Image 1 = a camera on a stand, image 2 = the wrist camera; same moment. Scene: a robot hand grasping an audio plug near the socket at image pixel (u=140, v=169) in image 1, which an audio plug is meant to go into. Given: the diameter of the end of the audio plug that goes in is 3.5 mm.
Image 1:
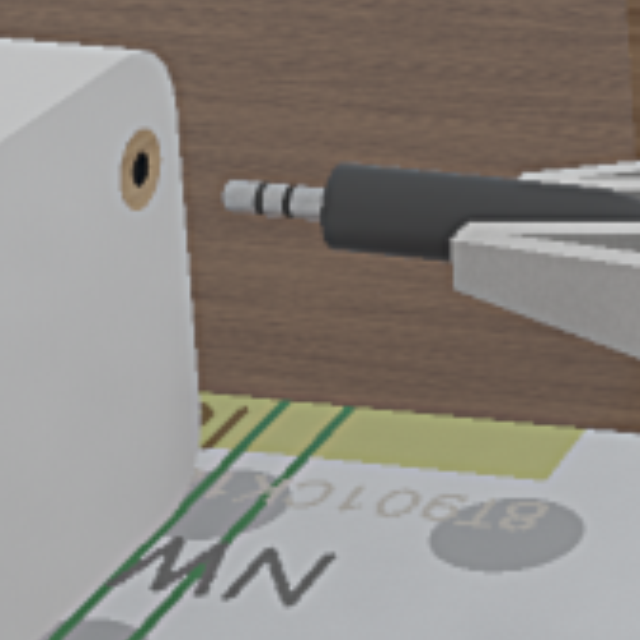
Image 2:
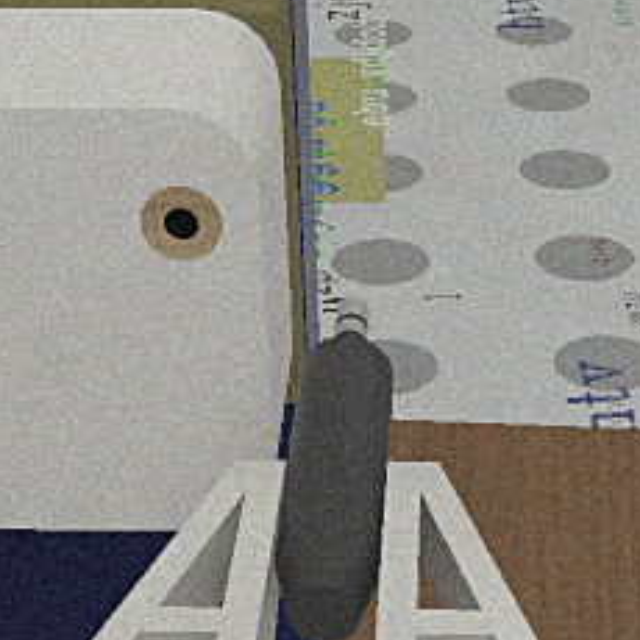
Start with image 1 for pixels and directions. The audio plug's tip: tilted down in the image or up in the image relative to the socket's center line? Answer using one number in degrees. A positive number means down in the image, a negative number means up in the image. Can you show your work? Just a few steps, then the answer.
Tip at [228, 195]
30 mm back along its center line: [471, 219]
If it were straight, that would be at [471, 219]
The difference has a component of 0.0 px up in the image
At about 9.44 px/mm, that's 0.0 / 9.44 = 0.0 mm
Its back end leans asin(0.0 / 30) = 0° that way
Answer: 0
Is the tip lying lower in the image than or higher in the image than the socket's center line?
lower
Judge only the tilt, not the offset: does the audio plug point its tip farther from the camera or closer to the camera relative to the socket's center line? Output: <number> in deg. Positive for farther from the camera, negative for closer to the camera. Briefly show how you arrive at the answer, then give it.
If it were straight, the audio plug would be seen about 62° from end-on
It's seen about 62° from end-on
Its back end leans 62 - 62 = 0°
Answer: 0
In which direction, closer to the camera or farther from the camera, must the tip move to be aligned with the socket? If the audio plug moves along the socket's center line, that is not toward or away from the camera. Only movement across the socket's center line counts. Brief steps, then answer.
Image 1: tip at [228, 195], socket at [140, 169]
Image 2: tip at [353, 308], socket at [181, 223]
Let g be the gap along the axis, d the offset away from image 1's camera, and s the offset downward in image 1
s ≈ 1.8 mm
In image 1 it looks 10.0 mm out along the axis: 0.87 g + 0.49 d = 10.0
In image 2 it looks 20.1 mm across the axis (right is positive): 0.99 d - 0.11 s = 20.1
Solving: g = -0.1 mm, d = 20.5 mm
Answer: closer
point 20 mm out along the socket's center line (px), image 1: [307, 185]
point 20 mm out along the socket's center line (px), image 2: [155, 318]
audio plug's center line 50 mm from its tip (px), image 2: [326, 595]
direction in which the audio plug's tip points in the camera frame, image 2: [0.03, -0.58, 0.82]
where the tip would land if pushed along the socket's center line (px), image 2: [353, 307]
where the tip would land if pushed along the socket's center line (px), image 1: [227, 195]
